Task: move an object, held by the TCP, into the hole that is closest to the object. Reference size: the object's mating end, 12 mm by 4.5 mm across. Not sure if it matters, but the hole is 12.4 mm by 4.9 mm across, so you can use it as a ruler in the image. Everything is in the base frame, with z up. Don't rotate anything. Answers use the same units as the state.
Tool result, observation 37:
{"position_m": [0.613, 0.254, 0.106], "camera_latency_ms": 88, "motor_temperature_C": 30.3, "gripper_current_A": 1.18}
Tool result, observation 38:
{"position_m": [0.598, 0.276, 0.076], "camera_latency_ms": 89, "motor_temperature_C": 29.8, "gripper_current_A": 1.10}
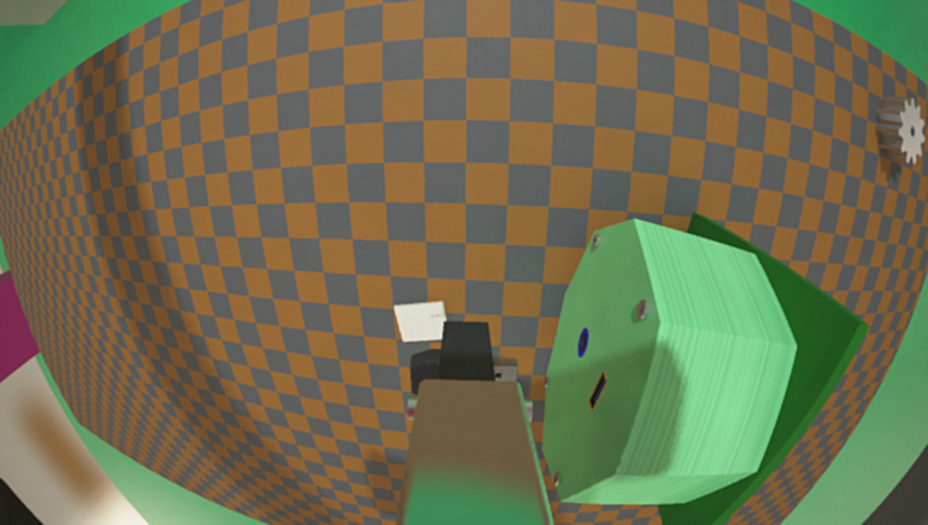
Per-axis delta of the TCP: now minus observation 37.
[-0.015, 0.022, -0.030]
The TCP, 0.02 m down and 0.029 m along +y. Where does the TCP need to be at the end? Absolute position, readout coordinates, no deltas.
[0.598, 0.305, 0.056]
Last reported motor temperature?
29.8 C
